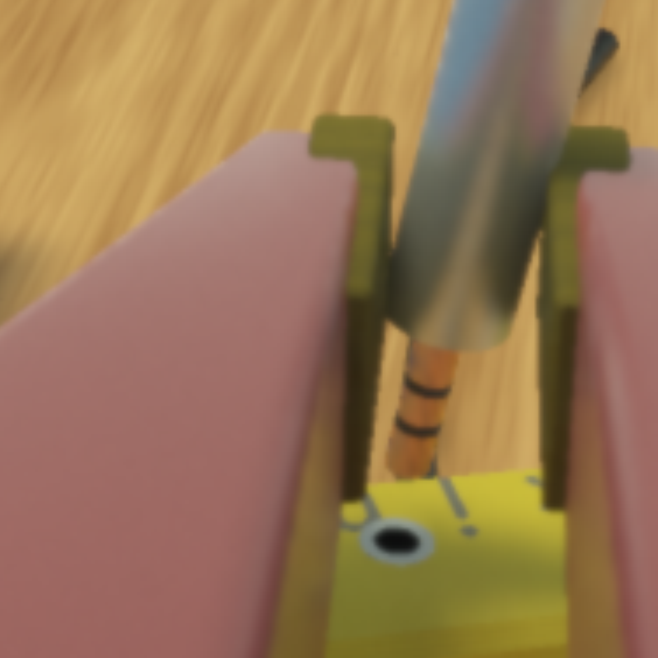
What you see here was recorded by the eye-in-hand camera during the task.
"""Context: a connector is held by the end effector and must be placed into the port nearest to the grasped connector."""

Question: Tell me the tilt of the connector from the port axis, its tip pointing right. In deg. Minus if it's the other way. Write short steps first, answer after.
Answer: Tip at [405, 470]
30 mm back along its center line: [497, 118]
If it were straight, that would be at [445, 110]
The difference has a component of 52.4 px right
At about 14.68 px/mm, that's 52.4 / 14.68 = 3.6 mm
Its tail end leans asin(3.6 / 30) = 7° that way, so its tip points left
Final answer: -7
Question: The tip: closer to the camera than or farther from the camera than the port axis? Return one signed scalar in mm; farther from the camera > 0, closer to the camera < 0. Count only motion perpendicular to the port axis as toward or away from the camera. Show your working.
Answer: Tip at [405, 470], port at [397, 541]
Gap along the axis ≈ 8.1 mm
Pushed straight in, it lands at [395, 556]
Its miss has a component of 15.0 px closer to the camera
Scale that way ≈ 7.79 px/mm
Offset = 15.0 / 7.79 = 1.9 mm
Final answer: -1.9
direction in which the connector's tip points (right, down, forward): [-0.22, 0.81, 0.54]
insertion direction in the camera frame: [-0.10, 0.83, 0.55]
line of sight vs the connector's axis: 56 degrees
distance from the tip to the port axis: 1.9 mm
